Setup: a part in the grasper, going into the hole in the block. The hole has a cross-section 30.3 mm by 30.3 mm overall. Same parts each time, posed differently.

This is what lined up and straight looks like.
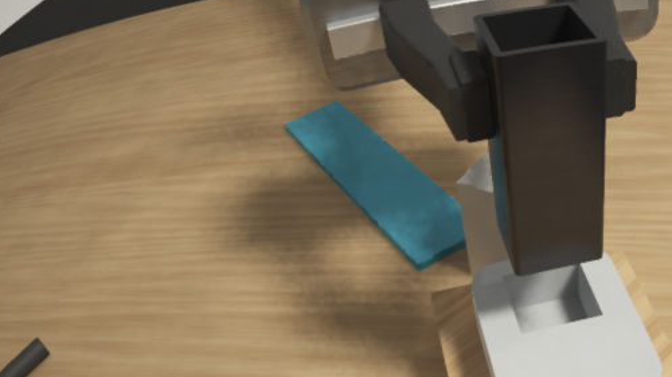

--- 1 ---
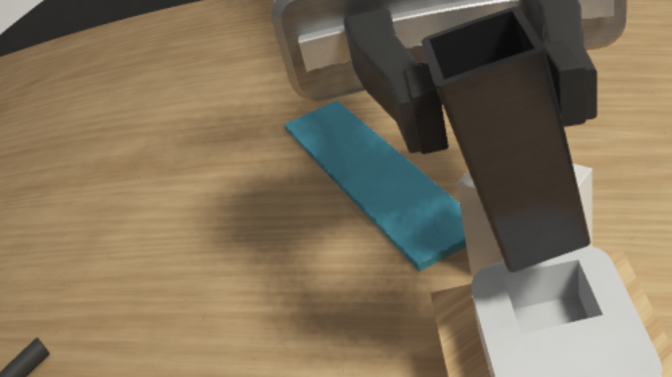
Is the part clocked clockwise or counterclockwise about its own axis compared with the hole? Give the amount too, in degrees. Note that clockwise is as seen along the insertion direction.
0°

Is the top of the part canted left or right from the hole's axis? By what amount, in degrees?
Left, 10°
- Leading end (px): (539, 229)
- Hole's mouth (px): (551, 294)

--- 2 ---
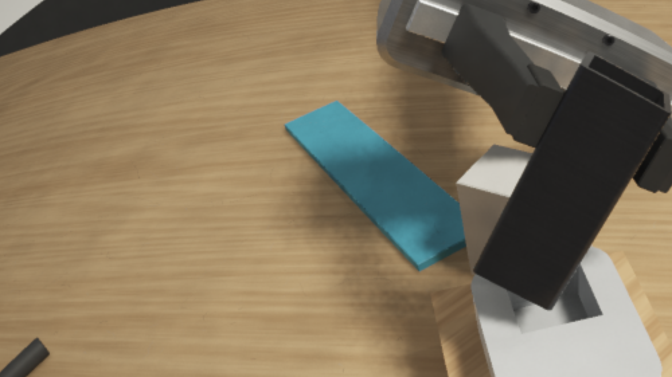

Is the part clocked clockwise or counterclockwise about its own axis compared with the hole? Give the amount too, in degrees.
Clockwise, 28°

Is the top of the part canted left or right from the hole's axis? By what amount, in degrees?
Right, 29°
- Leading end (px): (519, 272)
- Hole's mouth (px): (551, 294)

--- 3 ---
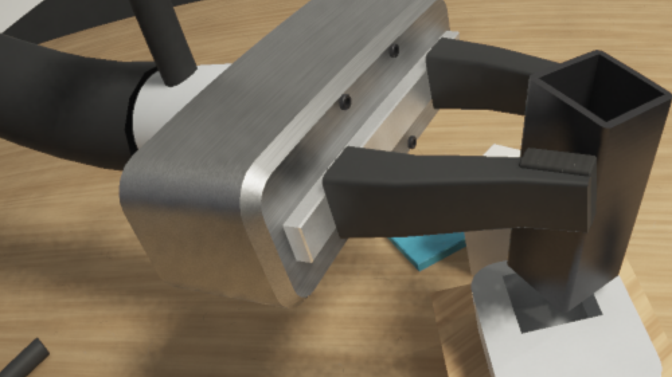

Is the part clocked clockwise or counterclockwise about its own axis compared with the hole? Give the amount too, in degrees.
Counterclockwise, 29°

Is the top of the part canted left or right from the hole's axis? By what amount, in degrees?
Right, 9°
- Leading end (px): (563, 267)
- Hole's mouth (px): (551, 294)

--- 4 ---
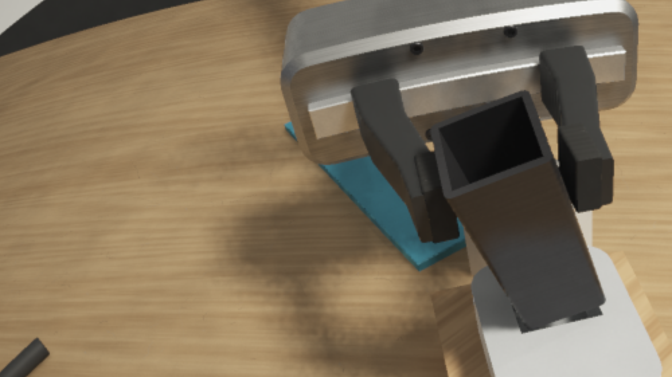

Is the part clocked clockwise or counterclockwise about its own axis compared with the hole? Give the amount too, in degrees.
Clockwise, 3°

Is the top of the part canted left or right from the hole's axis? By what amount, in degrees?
Left, 13°
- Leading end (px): (556, 283)
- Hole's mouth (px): (551, 294)
